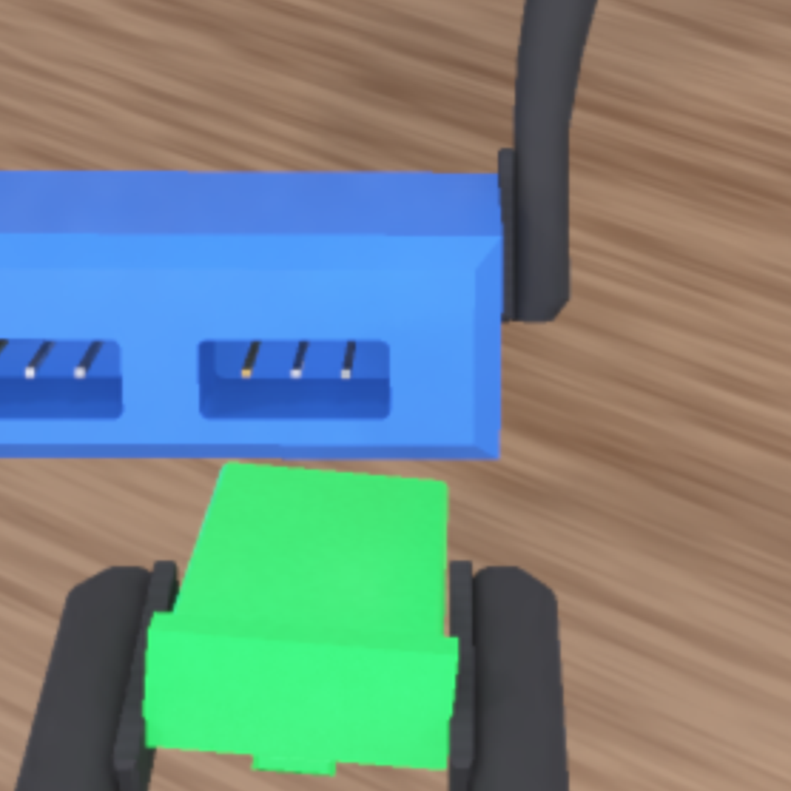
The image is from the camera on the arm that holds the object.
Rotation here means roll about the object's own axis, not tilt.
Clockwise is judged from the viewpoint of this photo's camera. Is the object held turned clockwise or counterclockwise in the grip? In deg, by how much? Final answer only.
clockwise, 5°
